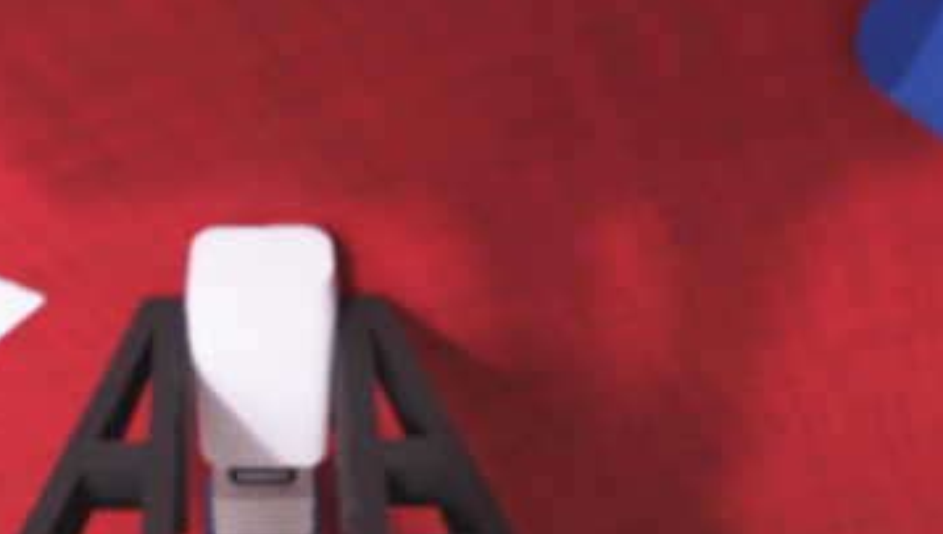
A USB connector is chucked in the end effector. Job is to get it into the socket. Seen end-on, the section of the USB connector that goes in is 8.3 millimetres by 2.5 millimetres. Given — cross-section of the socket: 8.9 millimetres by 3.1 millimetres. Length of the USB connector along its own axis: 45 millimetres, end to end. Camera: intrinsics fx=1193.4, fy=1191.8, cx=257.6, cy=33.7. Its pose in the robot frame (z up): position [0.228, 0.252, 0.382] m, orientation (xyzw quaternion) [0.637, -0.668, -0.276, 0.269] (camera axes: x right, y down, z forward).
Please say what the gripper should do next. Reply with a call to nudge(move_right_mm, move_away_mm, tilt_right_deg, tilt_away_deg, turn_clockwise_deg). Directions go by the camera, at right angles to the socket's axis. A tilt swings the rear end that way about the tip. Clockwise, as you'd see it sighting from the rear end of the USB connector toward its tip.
nudge(-0.2, -0.2, 0, 0, 0)
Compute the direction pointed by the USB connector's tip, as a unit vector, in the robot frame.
[-1.00, 0.04, 0.00]
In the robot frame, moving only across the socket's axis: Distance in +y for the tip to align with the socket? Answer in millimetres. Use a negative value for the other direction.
0.2
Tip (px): [264, 463]
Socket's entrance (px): [262, 473]
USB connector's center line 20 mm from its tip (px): [263, 384]
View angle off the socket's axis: 24°
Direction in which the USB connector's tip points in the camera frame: [0.01, 0.70, 0.71]
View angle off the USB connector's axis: 25°
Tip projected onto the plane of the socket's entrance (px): [264, 471]
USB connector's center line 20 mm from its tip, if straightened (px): [263, 384]
